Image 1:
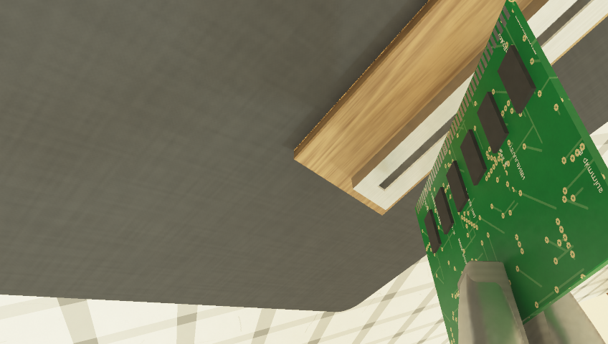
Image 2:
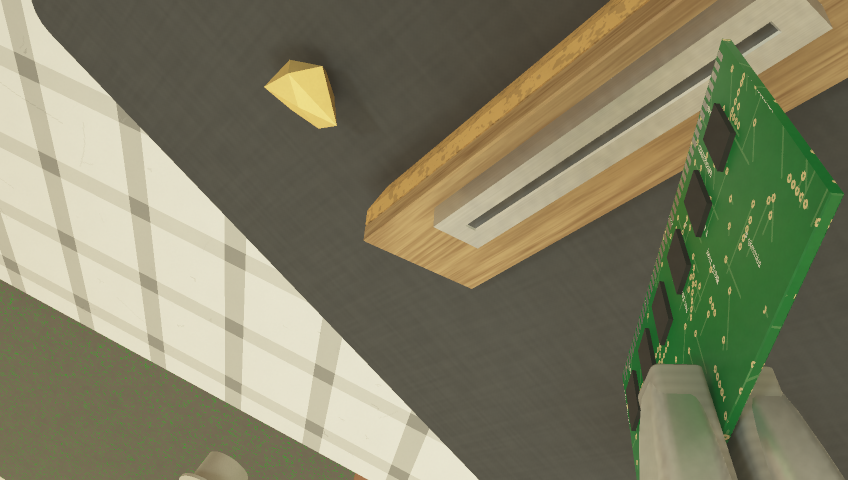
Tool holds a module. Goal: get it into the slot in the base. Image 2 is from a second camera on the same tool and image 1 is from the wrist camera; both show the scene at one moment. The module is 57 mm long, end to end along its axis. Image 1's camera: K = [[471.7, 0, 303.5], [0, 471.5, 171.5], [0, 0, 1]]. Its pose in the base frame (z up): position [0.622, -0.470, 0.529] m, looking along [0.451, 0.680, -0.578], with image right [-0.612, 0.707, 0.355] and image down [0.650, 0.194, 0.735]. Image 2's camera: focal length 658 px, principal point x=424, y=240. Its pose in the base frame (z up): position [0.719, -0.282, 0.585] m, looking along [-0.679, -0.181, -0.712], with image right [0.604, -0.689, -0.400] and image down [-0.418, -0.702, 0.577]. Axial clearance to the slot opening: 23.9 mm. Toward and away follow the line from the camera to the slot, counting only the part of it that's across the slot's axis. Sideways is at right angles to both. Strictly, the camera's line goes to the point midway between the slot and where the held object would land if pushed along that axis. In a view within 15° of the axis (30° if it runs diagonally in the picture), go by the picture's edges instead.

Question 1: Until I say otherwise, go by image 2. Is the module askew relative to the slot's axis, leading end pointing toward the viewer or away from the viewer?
away
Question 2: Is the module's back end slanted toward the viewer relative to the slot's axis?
yes
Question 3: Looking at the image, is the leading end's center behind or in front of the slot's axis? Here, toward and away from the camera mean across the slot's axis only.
behind
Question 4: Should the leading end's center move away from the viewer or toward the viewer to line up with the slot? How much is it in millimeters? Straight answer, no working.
toward, 7.3 mm
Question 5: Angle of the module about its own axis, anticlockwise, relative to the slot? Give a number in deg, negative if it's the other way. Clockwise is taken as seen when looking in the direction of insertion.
37.4
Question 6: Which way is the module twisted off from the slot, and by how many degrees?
Counterclockwise, 37.4°
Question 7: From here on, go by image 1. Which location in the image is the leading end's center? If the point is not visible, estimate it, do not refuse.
x=450, y=131
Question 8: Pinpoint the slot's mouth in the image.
x=475, y=102
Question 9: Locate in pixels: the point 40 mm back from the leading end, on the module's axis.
x=494, y=256
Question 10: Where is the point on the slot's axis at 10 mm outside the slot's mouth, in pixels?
x=484, y=116
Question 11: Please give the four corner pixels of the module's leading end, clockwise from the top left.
x=502, y=7, x=509, y=6, x=420, y=204, x=415, y=204
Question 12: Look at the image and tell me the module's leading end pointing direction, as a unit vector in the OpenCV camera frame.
[-0.09, -0.82, 0.56]
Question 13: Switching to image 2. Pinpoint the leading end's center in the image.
x=666, y=235
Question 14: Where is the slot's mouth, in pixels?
x=593, y=147
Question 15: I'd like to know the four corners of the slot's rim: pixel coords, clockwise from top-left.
x=469, y=224, x=766, y=26, x=774, y=34, x=477, y=228
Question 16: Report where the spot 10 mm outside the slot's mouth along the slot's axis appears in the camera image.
x=597, y=178
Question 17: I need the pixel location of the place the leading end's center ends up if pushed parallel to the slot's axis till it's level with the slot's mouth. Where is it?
x=652, y=156
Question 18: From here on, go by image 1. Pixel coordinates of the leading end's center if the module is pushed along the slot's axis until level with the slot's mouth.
x=432, y=95
